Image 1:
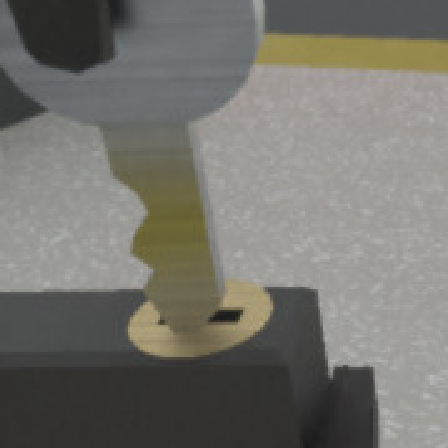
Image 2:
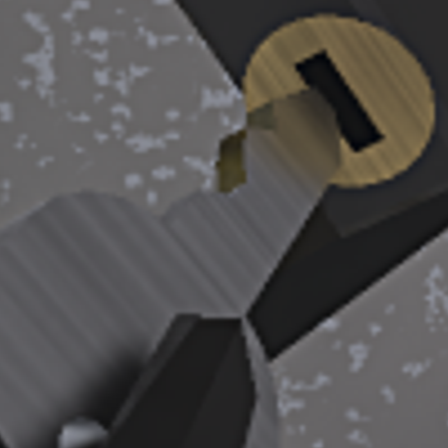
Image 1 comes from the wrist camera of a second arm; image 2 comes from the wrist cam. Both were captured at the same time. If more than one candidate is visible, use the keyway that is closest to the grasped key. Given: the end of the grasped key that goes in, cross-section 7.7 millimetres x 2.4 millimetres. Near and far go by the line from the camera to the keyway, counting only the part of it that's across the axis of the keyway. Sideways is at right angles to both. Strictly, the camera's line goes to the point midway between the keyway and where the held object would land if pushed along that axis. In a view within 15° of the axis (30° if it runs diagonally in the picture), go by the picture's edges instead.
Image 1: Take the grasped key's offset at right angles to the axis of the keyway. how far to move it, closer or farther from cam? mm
farther, 1.4 mm

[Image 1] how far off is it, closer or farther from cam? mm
closer, 1.4 mm

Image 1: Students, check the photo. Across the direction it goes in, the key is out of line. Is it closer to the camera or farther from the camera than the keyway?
Closer

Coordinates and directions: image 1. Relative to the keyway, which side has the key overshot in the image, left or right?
Left

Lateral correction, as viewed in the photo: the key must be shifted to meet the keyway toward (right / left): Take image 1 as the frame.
Right

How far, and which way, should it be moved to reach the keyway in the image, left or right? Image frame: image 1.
1.3 mm right

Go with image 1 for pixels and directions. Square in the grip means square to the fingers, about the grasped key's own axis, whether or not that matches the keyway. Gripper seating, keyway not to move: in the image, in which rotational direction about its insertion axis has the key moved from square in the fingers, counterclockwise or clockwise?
Counterclockwise

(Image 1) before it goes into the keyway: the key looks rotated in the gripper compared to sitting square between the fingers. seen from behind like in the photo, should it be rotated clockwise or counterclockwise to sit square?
clockwise

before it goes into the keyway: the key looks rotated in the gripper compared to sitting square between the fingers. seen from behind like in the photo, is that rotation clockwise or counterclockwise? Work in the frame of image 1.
counterclockwise

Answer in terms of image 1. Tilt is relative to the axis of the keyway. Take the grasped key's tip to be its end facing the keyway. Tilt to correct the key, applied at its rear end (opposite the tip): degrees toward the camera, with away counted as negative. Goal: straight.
-4°

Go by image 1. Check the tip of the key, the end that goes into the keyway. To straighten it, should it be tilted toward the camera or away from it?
Toward the camera

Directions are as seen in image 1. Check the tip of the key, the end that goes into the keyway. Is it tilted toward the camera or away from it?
Away from it
